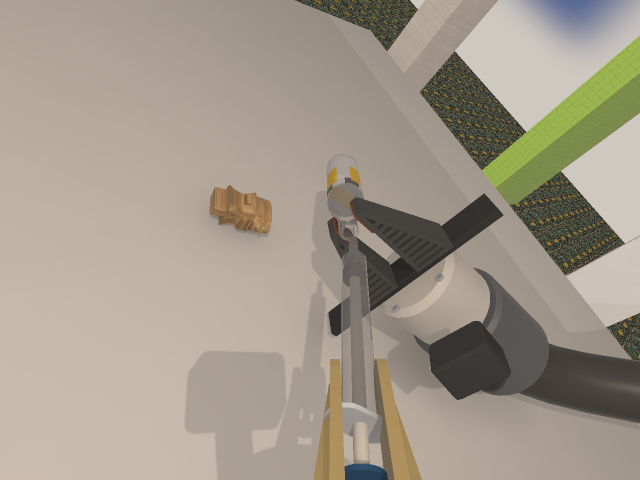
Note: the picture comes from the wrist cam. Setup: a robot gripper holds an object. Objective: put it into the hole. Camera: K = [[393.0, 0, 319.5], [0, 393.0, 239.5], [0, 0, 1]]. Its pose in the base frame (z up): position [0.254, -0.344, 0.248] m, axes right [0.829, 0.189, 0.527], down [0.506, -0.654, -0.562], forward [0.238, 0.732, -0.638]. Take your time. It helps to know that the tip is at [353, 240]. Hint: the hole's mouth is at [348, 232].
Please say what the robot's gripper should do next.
Swing the object's back end 3° to the right and 4° toward the viewer, pivoting on its tip. Move the object 1.9 mm to the left and 10.9 mm away from the viewer. Then slide it straight in.
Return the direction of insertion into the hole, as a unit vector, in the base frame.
[-0.04, 0.97, -0.25]
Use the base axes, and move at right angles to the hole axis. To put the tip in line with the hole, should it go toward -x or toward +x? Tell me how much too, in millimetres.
+x, 5.8 mm
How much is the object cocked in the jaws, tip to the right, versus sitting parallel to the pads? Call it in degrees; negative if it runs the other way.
+2
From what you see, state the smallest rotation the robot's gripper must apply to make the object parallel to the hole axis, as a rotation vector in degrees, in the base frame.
[-5, 0, -1]
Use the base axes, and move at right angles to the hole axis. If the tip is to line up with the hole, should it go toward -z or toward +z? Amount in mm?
-z, 9.1 mm
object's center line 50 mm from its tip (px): [356, 315]
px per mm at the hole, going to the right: 1.8
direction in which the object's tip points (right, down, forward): [0.05, -0.57, 0.82]
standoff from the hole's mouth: 26.6 mm
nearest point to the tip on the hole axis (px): [351, 258]
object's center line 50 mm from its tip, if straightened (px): [361, 307]
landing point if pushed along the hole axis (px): [350, 214]
